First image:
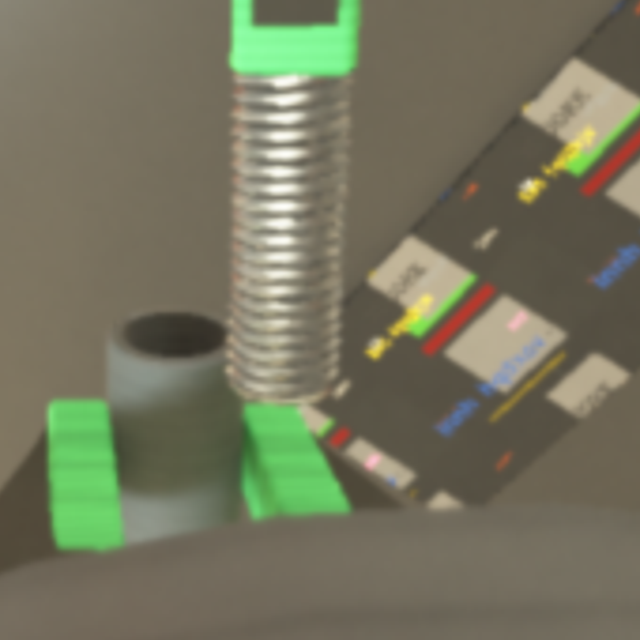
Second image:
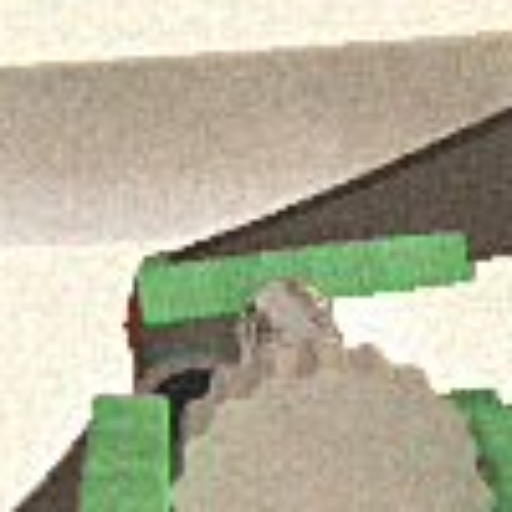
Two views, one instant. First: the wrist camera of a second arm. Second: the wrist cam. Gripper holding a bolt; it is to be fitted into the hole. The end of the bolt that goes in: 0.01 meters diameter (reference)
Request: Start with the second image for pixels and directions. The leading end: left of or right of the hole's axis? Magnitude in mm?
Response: Right, 10 mm
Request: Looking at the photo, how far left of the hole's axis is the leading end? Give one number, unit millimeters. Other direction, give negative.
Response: -10
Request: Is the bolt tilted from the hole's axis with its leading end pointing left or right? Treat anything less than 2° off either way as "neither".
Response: neither
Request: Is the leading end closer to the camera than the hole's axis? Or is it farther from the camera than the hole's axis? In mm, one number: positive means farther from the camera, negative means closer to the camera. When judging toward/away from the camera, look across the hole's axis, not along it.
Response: -10
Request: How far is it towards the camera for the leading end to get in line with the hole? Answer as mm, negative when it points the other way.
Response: -10
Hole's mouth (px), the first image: x=174, y=333
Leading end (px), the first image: x=280, y=382
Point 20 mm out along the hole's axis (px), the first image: x=174, y=150
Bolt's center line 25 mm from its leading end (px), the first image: x=290, y=128
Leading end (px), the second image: x=286, y=321
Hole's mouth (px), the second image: x=197, y=416
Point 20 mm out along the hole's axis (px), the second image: x=200, y=497
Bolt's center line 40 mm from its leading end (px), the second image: x=320, y=481
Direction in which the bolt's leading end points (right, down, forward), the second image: [0.16, -0.22, 0.96]
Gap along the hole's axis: 0 mm
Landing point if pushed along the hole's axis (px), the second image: x=285, y=320
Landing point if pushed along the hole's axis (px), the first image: x=280, y=383
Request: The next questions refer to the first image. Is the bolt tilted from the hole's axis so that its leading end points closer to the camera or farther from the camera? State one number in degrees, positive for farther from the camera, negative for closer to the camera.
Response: 0
